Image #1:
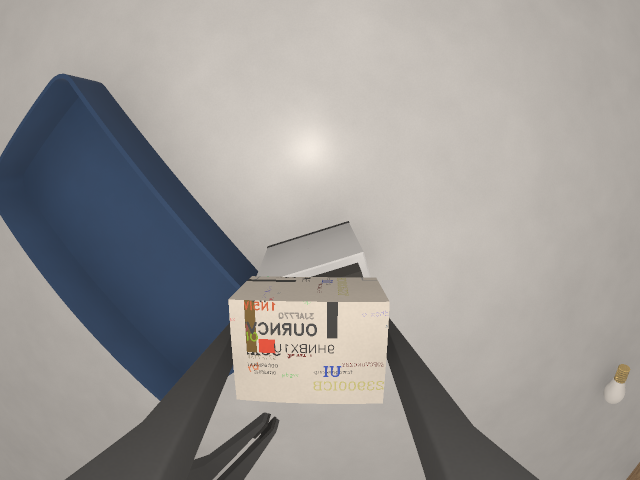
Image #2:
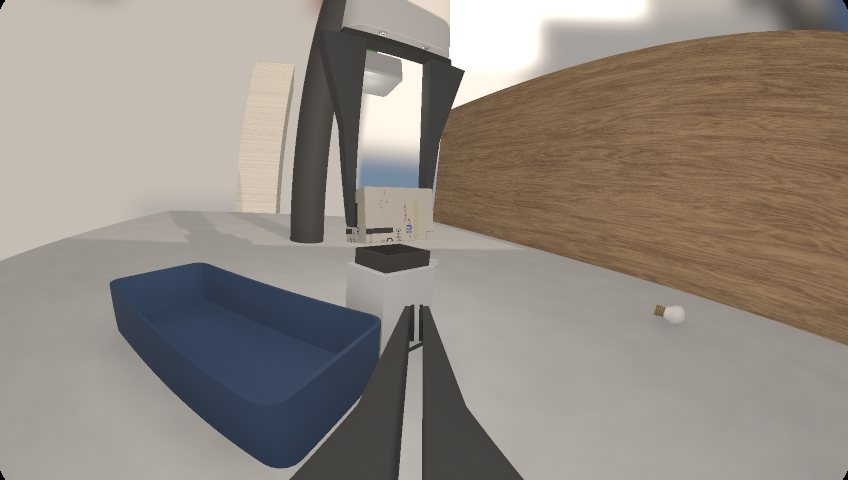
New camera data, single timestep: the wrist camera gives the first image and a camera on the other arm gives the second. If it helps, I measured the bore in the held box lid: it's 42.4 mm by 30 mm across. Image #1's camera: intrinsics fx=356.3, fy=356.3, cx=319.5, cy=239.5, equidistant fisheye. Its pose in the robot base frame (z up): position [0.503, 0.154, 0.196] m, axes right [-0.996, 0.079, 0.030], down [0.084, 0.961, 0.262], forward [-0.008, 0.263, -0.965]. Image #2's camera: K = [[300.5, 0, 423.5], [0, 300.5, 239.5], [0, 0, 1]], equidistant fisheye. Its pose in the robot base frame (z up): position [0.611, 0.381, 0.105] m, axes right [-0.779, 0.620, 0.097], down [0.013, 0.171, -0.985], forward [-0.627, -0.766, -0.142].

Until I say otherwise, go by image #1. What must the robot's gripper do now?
Swing the held box lid's rear end 3° right and 9° away from the camera, pivoting on its leading end. Turn it 17° counterclockwise, as seen from its rear end. Shift the held box lid 3.0 mm right and 2.0 mm away from the camera. Then slide it straight on.
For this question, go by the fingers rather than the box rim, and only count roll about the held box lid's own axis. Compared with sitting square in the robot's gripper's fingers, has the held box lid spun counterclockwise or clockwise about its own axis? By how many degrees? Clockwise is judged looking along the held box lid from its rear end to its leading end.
0°
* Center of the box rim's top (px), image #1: (321, 317)
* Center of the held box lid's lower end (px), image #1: (313, 320)
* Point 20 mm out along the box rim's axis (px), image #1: (323, 344)
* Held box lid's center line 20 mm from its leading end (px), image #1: (310, 340)
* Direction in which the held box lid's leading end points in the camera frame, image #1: [0.03, -0.12, 0.99]
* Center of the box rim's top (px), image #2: (394, 249)
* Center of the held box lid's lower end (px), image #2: (389, 240)
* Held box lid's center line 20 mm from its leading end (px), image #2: (388, 209)
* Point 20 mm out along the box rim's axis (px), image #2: (396, 218)
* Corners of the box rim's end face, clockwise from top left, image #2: (355, 247), (399, 243), (430, 250), (386, 256)
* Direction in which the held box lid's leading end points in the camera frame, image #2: [0.04, 1.00, 0.05]
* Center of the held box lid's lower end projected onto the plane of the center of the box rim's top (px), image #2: (388, 248)
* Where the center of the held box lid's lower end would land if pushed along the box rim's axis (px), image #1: (313, 313)
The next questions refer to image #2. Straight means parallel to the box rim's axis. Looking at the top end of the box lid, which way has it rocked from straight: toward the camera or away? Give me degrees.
Away from the camera, 6°
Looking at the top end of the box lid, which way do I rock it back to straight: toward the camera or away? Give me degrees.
Toward the camera, 6°
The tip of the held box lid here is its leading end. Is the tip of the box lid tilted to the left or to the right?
The tip is tilted to the right.
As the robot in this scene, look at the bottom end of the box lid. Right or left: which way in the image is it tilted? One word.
right
